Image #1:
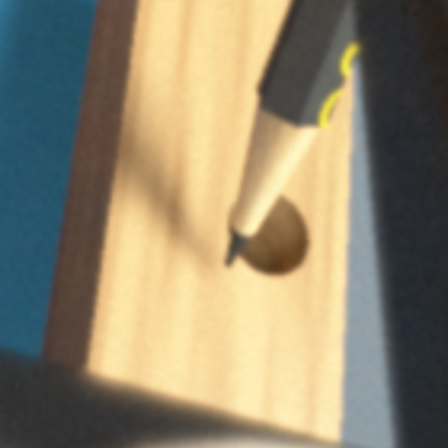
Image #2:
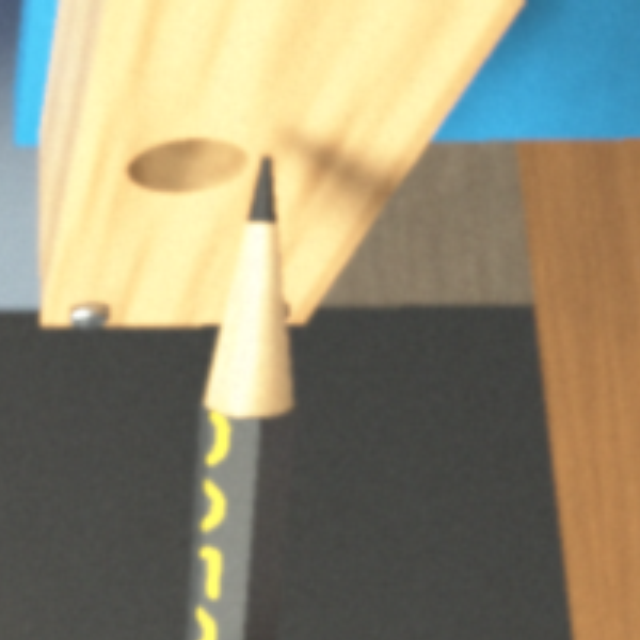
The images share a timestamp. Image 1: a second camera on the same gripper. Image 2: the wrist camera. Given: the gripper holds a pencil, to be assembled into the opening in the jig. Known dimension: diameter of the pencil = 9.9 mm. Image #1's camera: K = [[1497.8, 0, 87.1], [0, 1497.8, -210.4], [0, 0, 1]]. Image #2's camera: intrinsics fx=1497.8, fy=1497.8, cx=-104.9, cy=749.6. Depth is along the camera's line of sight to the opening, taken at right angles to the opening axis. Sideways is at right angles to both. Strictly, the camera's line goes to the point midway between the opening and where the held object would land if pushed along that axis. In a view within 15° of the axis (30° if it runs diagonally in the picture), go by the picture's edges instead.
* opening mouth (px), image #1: (268, 232)
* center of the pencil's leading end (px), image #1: (227, 265)
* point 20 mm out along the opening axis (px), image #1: (334, 176)
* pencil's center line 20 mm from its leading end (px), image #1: (281, 131)
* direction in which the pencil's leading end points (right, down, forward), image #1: [-0.30, 0.91, 0.28]
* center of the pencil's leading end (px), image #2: (267, 155)
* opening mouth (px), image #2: (187, 166)
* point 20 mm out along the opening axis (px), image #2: (190, 367)
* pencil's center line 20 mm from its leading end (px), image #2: (251, 369)
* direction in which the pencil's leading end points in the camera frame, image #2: [-0.05, -0.86, -0.50]
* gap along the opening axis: 0.23 cm
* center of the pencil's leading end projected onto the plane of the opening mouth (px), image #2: (266, 131)
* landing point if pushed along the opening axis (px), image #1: (220, 271)
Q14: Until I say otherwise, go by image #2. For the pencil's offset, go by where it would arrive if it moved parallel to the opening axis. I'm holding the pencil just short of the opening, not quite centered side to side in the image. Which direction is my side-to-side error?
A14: Rightward.
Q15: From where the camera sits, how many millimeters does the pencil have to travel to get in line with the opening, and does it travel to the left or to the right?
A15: 7.4 mm, to the left
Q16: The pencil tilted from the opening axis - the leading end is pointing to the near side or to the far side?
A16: near side
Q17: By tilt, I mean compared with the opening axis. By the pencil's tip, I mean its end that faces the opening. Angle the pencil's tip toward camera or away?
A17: away
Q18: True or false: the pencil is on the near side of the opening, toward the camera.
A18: True
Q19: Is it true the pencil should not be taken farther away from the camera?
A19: No
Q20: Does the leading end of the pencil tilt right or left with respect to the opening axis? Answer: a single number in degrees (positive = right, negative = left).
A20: 5
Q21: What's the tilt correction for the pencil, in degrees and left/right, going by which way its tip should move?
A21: 5° left
